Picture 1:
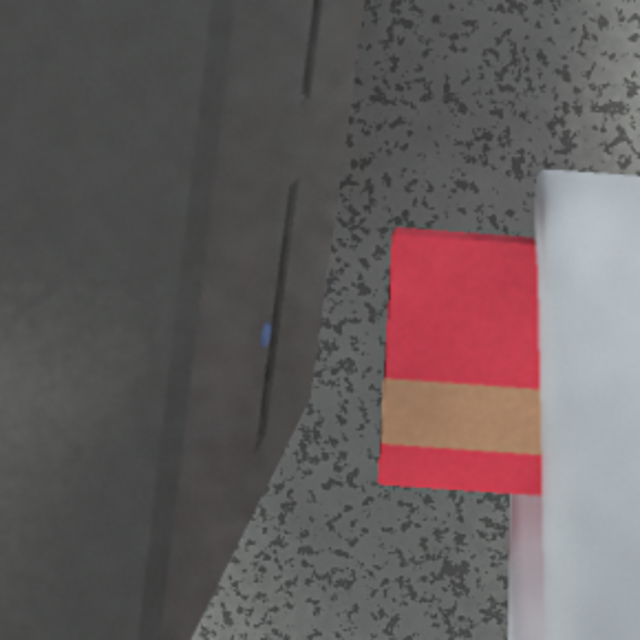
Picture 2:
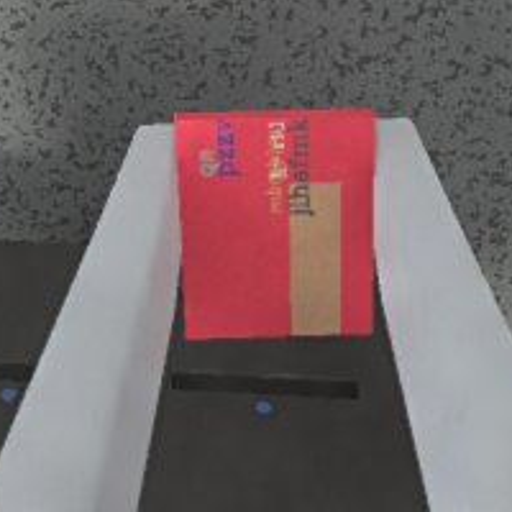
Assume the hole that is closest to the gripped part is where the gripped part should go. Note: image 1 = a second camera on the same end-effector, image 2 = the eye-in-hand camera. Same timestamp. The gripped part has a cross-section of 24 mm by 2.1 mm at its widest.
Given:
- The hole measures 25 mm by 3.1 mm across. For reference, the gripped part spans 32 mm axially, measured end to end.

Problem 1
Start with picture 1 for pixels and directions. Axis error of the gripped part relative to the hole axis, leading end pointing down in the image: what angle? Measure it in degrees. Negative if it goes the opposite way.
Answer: 5

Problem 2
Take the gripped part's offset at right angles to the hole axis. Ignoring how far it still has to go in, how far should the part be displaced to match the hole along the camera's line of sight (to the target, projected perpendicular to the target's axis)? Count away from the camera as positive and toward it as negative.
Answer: +1.7 mm

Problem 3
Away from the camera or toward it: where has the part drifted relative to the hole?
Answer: Toward it

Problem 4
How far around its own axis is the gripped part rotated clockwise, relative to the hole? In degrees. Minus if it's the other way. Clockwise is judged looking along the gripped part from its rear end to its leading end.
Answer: -2
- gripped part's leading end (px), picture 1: (385, 357)
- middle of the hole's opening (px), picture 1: (277, 315)
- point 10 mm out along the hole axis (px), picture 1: (383, 332)
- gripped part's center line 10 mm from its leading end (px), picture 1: (495, 365)
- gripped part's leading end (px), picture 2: (279, 331)
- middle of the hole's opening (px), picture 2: (264, 383)
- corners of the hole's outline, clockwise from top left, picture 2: (172, 369), (356, 379), (357, 396), (170, 386)
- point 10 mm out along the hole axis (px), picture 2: (269, 323)
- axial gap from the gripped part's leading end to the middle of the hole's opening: 10.8 mm
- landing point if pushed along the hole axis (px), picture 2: (274, 397)
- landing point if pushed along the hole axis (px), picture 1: (268, 339)
